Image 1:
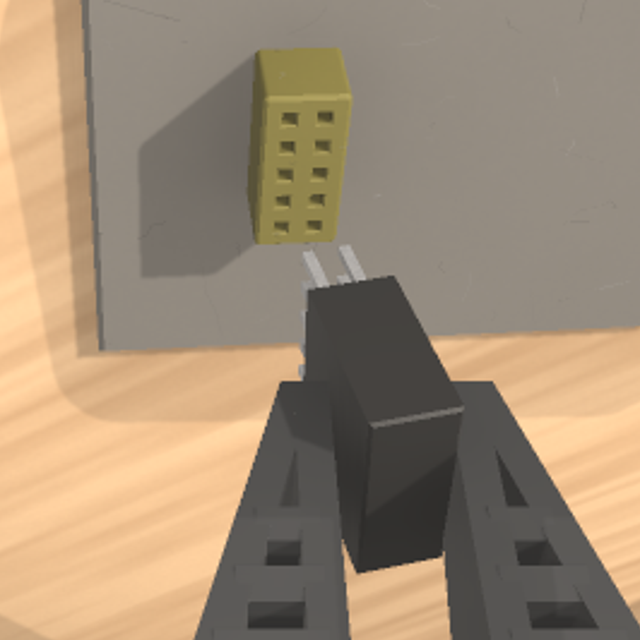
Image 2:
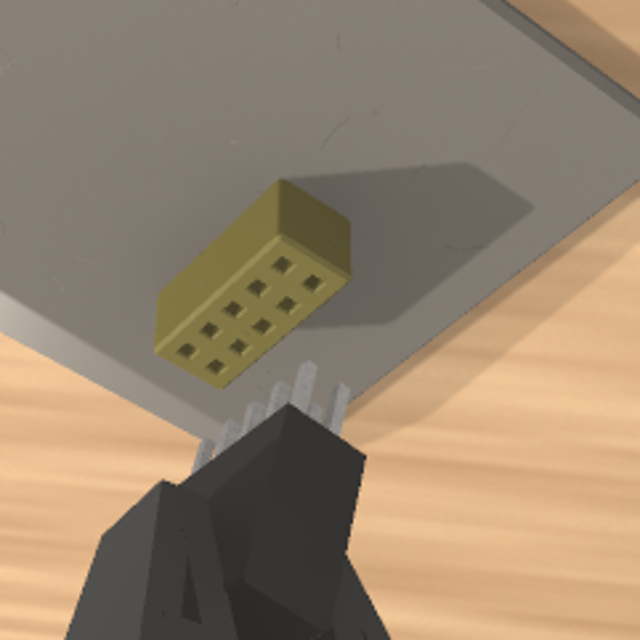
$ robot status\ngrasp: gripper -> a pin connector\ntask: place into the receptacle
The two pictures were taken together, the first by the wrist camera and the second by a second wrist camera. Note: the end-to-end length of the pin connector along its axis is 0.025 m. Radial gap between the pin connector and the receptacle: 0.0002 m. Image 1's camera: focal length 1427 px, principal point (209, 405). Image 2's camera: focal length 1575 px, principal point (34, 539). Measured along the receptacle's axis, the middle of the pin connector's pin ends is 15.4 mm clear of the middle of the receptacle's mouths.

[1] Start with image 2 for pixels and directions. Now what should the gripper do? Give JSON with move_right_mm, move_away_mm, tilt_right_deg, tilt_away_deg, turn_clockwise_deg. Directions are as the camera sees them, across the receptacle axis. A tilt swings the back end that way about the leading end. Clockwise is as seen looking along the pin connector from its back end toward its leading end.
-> {"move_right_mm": -2.3, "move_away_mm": 3.3, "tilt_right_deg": 10, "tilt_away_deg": 1, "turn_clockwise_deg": 2}

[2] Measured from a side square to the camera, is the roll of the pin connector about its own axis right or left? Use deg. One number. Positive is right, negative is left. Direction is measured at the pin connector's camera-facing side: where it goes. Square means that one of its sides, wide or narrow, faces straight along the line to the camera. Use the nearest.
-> 29
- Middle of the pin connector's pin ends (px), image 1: (322, 311)
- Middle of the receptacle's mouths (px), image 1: (301, 175)
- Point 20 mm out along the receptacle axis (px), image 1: (330, 316)
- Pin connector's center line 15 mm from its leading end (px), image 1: (371, 416)
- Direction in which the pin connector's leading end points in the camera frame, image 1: [-0.23, -0.67, 0.71]
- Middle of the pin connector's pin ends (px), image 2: (272, 416)
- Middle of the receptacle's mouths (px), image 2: (249, 318)
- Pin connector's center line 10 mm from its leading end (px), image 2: (249, 503)
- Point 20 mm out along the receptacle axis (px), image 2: (244, 481)
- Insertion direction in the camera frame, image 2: [0.10, -0.79, 0.61]
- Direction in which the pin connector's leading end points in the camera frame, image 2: [0.28, -0.76, 0.59]
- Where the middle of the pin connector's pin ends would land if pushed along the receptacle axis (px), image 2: (274, 292)
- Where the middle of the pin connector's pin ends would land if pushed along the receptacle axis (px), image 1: (302, 205)
